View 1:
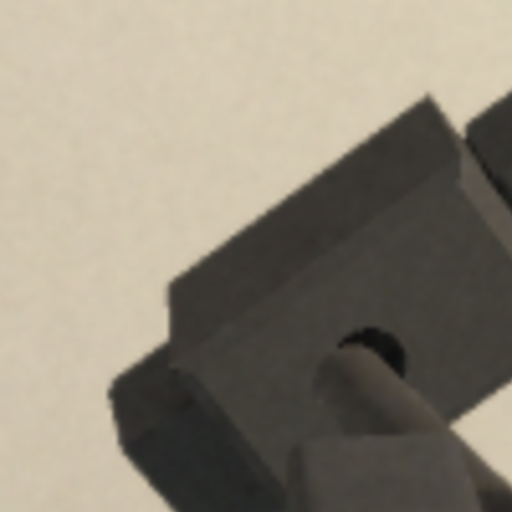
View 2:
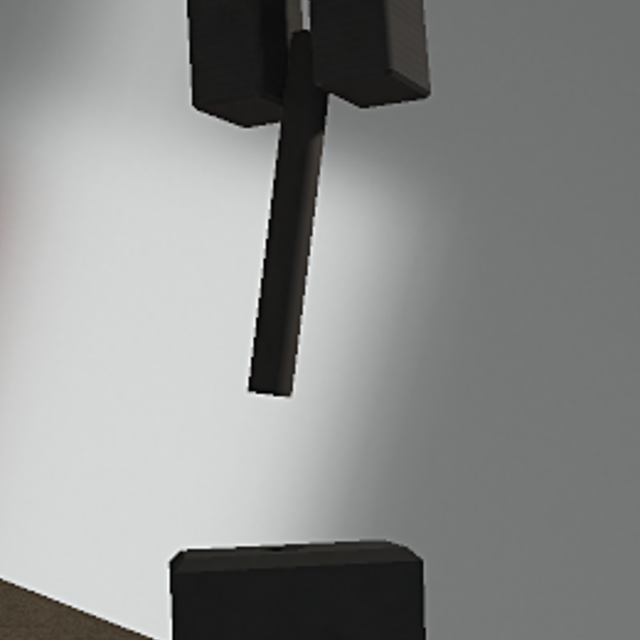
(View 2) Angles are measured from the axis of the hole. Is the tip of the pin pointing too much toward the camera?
No

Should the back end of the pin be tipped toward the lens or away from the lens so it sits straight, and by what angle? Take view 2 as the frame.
Away from the lens, 4°

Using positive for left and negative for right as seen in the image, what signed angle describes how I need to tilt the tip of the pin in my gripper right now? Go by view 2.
-10°

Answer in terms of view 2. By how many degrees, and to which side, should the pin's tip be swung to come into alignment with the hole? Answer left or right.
10 degrees, right

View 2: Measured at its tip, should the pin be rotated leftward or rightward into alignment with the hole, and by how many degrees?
Rightward, 10°

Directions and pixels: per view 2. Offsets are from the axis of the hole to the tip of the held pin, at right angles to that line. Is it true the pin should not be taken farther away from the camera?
Yes
